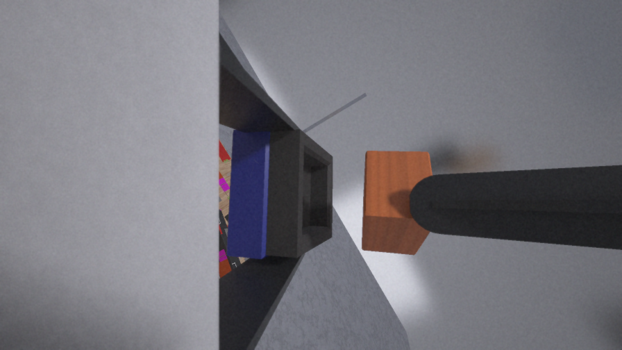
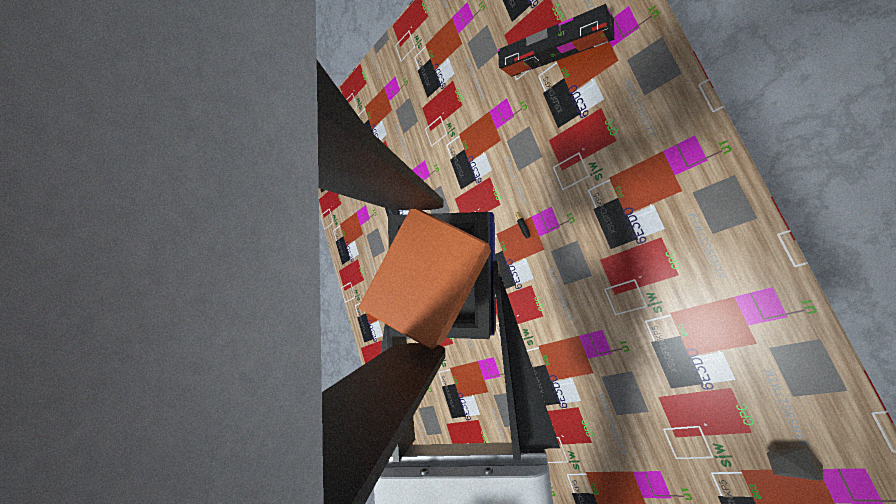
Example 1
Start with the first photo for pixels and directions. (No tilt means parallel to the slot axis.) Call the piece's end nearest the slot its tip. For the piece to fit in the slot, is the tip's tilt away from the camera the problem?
No
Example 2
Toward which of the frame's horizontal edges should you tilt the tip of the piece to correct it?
Toward the bottom edge
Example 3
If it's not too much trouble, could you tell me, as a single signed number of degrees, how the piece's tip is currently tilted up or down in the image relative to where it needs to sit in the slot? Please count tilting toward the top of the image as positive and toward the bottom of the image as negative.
+2°
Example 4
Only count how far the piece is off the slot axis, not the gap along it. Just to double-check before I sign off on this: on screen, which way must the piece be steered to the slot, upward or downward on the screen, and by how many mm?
Upward, 5.0 mm
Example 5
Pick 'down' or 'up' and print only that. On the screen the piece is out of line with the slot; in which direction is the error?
down
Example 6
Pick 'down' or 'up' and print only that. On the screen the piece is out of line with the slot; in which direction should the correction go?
up
